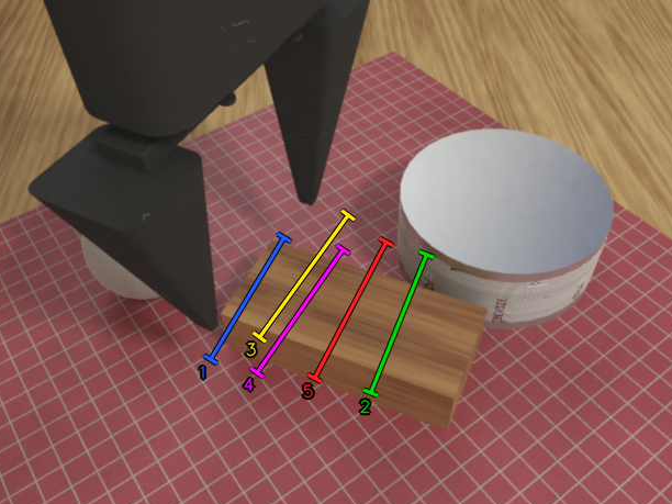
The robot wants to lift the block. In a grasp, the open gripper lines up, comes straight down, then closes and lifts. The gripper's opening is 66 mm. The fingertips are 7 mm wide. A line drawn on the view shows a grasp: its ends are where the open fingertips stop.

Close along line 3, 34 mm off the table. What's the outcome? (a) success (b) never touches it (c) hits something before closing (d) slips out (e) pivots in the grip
b
